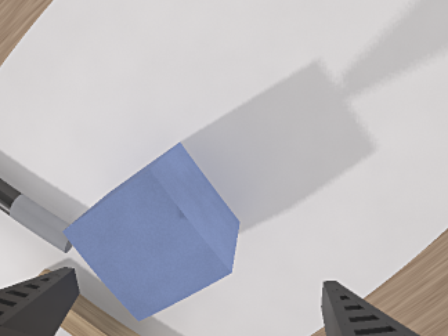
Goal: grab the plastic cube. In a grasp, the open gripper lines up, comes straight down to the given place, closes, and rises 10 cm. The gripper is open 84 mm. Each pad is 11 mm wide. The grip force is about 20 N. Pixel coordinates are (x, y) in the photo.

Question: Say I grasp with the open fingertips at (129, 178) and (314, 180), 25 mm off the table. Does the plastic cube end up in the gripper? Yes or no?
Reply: No
